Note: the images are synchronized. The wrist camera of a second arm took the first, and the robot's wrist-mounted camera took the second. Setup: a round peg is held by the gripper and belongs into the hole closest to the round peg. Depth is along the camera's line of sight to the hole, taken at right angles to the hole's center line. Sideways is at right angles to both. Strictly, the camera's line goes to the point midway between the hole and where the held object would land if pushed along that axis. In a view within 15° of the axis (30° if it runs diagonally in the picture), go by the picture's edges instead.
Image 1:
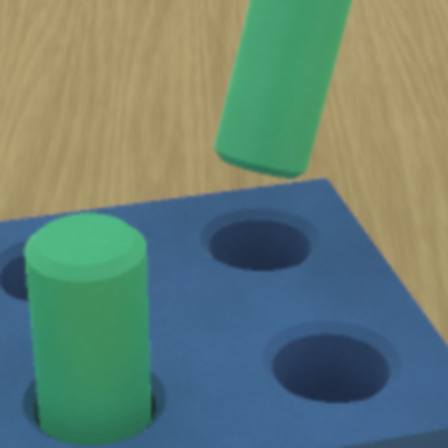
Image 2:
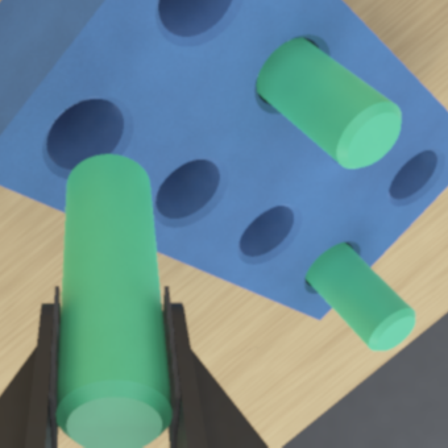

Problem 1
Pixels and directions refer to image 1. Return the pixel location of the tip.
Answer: [257, 168]
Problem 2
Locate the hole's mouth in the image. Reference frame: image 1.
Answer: [260, 238]
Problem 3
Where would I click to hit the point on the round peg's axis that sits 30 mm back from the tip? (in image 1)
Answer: [292, 33]
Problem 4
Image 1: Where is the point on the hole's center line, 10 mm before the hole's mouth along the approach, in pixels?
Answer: [261, 199]
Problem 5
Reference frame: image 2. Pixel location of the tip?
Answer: [108, 182]
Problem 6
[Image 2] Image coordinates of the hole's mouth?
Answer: [89, 139]
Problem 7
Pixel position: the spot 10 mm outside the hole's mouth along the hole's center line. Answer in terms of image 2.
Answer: [104, 159]
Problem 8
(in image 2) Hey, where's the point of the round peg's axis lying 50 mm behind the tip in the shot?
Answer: [112, 339]
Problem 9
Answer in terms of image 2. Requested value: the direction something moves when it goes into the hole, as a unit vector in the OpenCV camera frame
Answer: [-0.42, -0.54, 0.73]
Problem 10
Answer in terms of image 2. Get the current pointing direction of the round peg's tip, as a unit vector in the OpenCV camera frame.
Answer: [-0.01, -0.58, 0.82]
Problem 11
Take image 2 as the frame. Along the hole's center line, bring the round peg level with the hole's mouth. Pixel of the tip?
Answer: [82, 147]
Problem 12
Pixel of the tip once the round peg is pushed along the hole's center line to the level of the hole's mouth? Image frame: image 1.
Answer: [256, 231]
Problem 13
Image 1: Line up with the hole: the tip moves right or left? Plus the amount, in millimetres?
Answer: Right, 1.0 mm
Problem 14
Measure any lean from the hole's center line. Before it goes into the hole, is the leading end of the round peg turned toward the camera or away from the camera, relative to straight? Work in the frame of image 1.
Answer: toward
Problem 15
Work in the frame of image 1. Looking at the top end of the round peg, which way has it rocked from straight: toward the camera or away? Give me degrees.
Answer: Away from the camera, 21°
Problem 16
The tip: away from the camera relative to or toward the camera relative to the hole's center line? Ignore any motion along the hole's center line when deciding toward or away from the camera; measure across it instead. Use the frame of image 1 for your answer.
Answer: Away
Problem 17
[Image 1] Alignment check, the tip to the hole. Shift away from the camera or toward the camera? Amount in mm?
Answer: Toward, 2.8 mm
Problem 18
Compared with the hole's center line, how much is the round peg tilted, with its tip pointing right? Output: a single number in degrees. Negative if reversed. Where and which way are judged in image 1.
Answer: -13
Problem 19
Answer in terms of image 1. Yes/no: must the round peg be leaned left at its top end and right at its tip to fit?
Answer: yes
